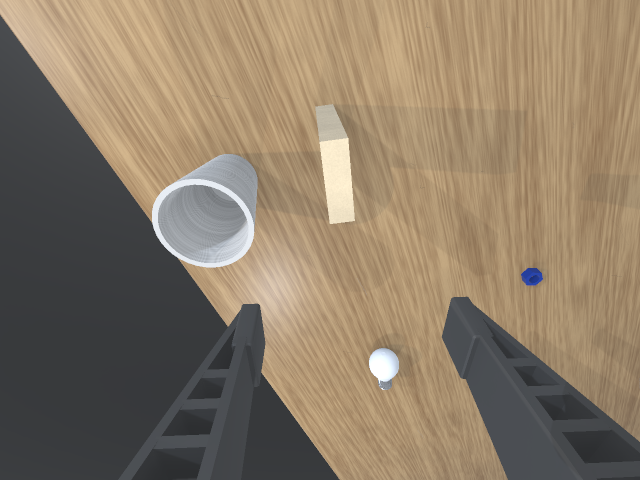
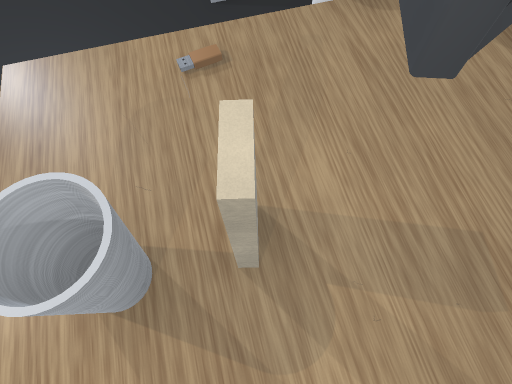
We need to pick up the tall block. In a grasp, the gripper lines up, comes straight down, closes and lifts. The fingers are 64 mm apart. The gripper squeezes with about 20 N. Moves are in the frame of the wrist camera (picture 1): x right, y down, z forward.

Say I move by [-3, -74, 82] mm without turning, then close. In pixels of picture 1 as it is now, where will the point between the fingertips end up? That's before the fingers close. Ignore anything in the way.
[335, 164]

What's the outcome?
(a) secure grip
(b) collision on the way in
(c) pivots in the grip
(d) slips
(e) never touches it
a

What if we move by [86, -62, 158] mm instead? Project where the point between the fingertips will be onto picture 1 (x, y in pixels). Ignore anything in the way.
[436, 200]

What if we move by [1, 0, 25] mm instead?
[350, 306]

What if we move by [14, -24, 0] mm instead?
[393, 253]

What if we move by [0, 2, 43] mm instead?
[345, 301]

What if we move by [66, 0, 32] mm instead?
[494, 303]

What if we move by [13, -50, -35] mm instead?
[425, 150]

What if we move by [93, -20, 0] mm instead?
[621, 262]

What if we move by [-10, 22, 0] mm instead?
[326, 383]
